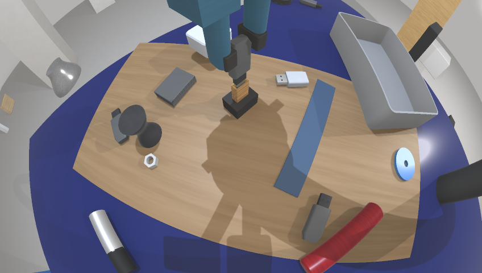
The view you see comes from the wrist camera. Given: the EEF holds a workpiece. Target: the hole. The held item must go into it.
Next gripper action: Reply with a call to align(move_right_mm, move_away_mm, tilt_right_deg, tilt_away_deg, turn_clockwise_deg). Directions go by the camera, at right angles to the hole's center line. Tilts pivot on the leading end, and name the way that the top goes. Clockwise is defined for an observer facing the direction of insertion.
align(0.2, -0.2, 0, 0, 0)
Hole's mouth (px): [240, 82]
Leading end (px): [239, 80]
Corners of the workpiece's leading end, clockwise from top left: [232, 82], [242, 75], [246, 78], [236, 85]
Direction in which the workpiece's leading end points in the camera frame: [0.02, 0.36, 0.93]
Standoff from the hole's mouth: 3.4 mm
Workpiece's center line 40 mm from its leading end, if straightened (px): [239, 45]
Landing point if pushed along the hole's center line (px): [239, 82]
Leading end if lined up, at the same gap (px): [240, 80]
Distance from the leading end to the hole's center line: 0.3 mm
